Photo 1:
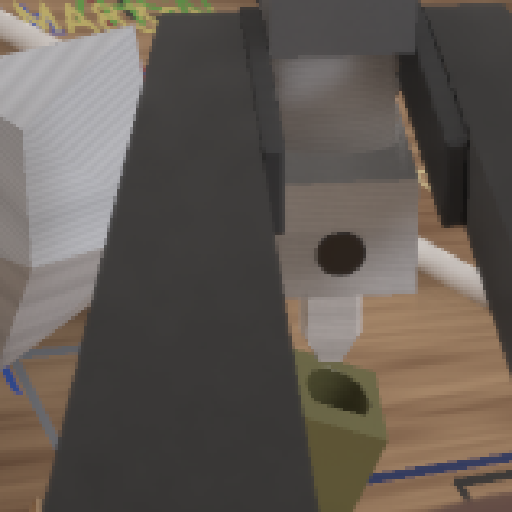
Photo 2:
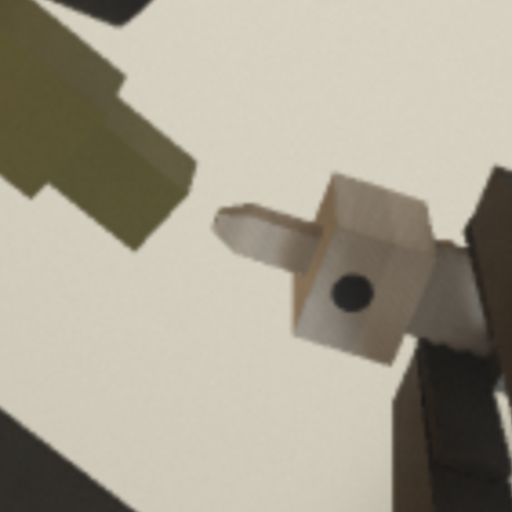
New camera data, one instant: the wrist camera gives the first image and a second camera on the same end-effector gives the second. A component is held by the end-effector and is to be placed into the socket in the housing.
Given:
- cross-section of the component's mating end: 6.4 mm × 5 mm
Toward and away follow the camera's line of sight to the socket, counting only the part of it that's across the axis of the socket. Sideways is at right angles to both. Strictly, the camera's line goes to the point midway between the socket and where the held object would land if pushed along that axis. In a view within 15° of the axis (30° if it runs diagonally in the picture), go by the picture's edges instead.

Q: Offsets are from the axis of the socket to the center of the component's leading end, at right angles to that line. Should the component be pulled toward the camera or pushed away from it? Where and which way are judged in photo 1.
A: pushed
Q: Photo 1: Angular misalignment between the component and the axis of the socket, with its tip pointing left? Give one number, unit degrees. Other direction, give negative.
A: -20
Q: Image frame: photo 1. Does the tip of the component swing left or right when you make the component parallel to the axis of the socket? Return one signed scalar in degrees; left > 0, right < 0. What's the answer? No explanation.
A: 20
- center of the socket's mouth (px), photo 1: (338, 393)
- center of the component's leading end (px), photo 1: (329, 356)
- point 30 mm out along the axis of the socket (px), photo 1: (448, 161)
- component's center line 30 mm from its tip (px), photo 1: (332, 96)
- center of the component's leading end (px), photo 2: (215, 219)
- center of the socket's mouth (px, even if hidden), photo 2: (167, 206)
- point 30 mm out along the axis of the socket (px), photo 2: (351, 355)
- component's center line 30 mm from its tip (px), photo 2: (446, 293)
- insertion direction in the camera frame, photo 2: [-0.74, -0.65, -0.15]
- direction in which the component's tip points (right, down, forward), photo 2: [-0.93, -0.33, -0.14]
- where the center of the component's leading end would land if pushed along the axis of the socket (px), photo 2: (182, 192)
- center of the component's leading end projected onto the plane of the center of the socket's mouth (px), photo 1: (311, 395)
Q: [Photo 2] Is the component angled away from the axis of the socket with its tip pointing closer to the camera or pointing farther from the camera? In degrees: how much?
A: farther, 5°
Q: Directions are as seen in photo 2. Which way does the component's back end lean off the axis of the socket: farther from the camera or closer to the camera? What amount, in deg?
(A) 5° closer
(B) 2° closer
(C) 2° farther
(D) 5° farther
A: A
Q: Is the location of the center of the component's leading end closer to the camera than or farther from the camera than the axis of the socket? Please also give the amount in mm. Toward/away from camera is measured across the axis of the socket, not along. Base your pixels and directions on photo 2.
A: closer, 2.7 mm
